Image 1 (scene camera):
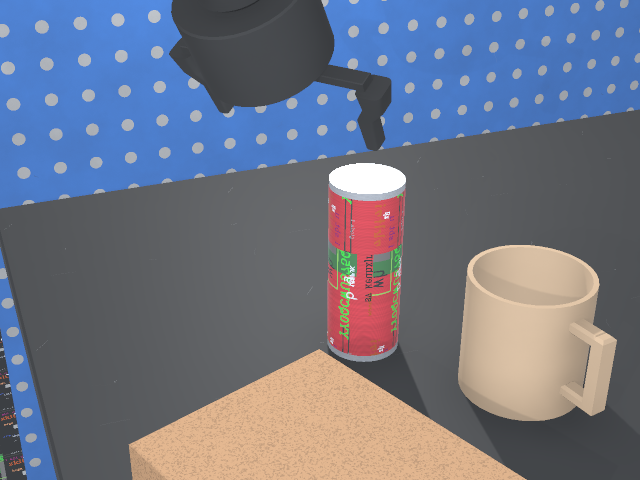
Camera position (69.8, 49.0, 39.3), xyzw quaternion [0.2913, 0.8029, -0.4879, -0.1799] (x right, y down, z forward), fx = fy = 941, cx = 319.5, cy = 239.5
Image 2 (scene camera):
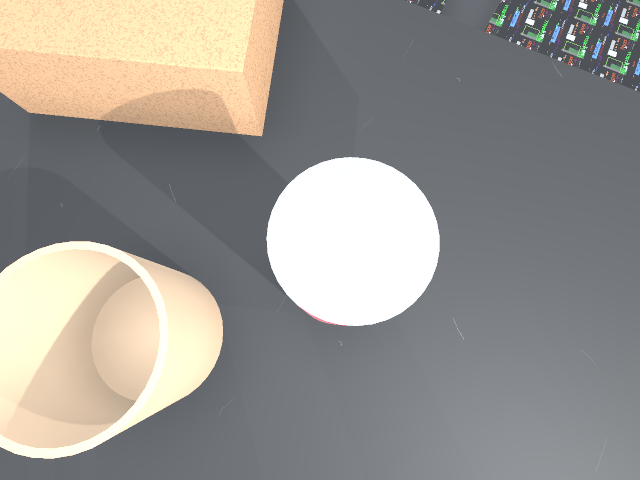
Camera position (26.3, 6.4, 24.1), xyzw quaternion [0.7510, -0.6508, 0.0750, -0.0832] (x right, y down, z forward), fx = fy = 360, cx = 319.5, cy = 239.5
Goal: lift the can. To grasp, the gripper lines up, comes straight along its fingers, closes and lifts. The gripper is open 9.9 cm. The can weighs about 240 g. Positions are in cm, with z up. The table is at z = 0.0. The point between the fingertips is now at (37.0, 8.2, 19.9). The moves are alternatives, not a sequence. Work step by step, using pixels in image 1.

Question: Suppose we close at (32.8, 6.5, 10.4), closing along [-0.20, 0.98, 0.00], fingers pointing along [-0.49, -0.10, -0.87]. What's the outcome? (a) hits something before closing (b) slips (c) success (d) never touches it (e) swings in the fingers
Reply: Open fingertips: (276, 217) and (393, 259)
Their height above the table: 10.4 cm
Way in: clear.
Between the pads: nothing. They close 0.9 cm to the side of it.
Answer: d

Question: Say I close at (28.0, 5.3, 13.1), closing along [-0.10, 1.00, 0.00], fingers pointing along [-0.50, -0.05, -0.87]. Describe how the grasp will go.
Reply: Open fingertips: (322, 157) and (429, 197)
Their height above the table: 13.1 cm
Way in: clear.
The fingers overlap it by 0.7 cm from their tips.
Width at the pads: 5.1 cm
Once gripped, the pads press on it about 10° from head-on.
Weight: about 240 g
Center of mass: (364, 263)
The pads can hold that.
Answer: It's held firmly, and lifts cleanly.

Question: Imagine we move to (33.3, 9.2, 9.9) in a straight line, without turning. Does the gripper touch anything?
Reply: Path of the gripper's tip: (298, 123) to (354, 259)
Height above the table: 19.9 cm to 9.9 cm
Nothing is in the way.
Answer: No

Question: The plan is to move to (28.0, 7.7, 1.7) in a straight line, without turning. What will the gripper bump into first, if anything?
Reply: Path of the gripper's tip: (298, 123) to (390, 329)
Height above the table: 19.9 cm to 1.7 cm
After 14.1 cm, the body of the gripper hits the can at (348, 192).
Answer: The can
